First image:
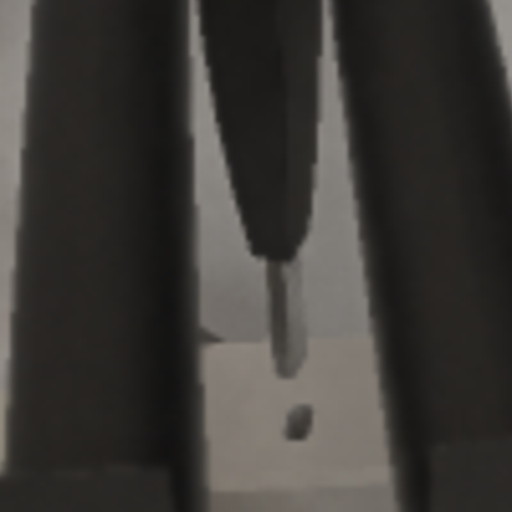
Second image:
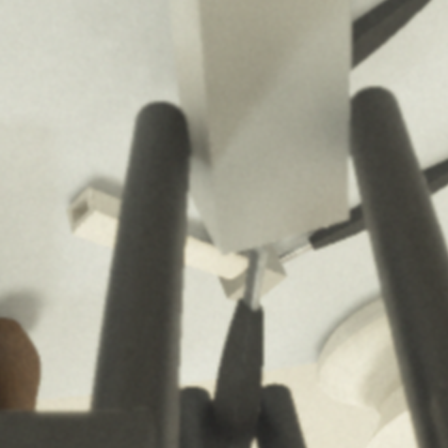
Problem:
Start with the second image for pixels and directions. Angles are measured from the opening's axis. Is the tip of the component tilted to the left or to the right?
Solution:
The tip is tilted to the right.
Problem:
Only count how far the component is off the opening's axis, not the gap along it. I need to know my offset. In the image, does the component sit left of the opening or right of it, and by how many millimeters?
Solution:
Left of it, 1.0 mm
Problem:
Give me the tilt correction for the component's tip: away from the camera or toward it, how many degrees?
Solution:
Toward the camera, 4°
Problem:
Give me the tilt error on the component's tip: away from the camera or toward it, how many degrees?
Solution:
Away from the camera, 4°
